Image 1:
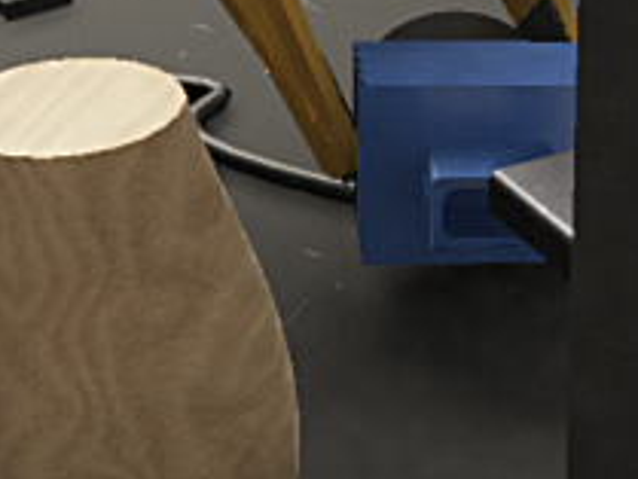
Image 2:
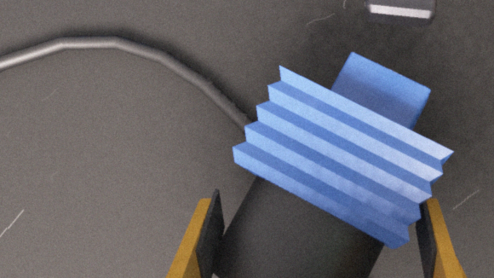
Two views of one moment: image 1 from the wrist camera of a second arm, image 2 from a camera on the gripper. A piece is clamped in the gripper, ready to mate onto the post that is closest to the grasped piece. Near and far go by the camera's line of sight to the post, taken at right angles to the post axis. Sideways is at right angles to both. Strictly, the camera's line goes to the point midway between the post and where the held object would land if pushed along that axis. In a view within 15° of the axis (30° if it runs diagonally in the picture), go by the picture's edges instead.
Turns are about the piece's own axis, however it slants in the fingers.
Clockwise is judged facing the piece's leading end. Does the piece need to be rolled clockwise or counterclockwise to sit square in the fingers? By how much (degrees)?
4.1 degrees counterclockwise
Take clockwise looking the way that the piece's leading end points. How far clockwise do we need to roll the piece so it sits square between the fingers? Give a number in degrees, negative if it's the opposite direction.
4.1
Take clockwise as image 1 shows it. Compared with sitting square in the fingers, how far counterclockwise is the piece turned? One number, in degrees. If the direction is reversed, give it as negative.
-4.1
